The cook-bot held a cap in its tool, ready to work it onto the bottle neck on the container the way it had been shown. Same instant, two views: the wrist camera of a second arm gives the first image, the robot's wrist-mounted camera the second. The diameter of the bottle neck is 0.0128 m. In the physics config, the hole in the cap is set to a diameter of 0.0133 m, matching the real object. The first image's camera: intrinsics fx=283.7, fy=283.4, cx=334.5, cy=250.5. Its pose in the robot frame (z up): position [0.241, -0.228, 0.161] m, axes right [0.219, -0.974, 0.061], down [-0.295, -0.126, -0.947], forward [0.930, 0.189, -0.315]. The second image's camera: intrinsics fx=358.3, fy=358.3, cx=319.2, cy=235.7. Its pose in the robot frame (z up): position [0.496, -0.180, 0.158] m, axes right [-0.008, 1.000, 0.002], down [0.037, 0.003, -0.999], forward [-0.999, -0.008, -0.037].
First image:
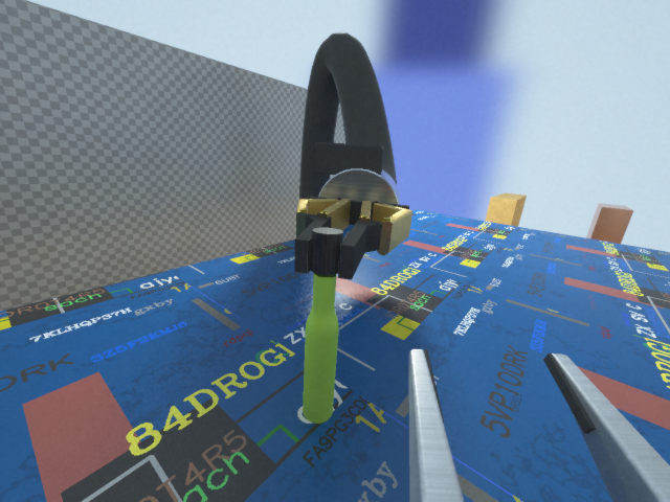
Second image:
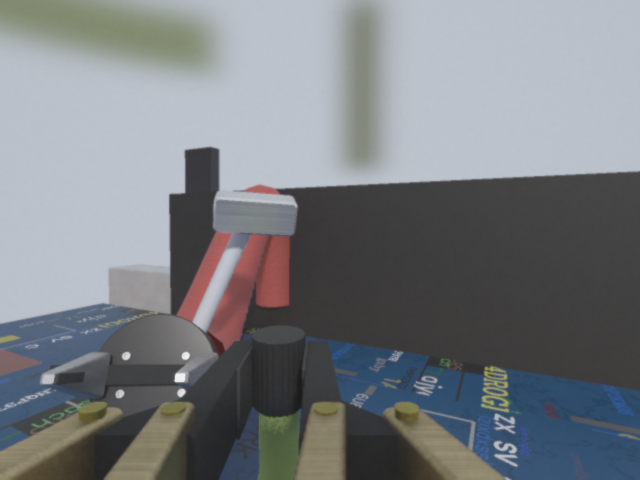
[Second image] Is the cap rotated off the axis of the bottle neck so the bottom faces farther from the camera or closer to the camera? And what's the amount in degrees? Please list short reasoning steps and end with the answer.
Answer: Bottom at [279, 401]
20 mm back along its center line: [278, 341]
If it were straight, that would be at [279, 340]
The difference has a component of 1.0 px closer to the camera
At about 1.03 px/mm, that's 1.0 / 1.03 = 1.0 mm
Its back end leans asin(1.0 / 20) = 3° that way, so its bottom points farther from the camera
Final answer: Farther, 3°
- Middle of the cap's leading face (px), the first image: [325, 270]
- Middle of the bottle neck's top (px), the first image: [325, 273]
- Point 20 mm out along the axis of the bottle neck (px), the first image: [327, 238]
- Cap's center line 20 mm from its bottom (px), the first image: [327, 234]
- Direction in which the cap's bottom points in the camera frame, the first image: [-0.07, 0.96, 0.27]
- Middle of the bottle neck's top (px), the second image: [279, 407]
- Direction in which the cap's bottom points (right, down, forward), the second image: [0.00, 1.00, 0.08]
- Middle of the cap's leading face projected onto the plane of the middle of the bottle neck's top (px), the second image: [279, 407]
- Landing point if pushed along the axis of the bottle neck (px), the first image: [325, 273]
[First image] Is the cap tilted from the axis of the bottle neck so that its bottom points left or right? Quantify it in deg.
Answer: 0°
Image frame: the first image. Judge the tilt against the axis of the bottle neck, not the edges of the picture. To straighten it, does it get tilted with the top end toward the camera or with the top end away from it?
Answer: Top toward
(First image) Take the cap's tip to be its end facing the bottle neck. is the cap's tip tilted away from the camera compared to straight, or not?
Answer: no
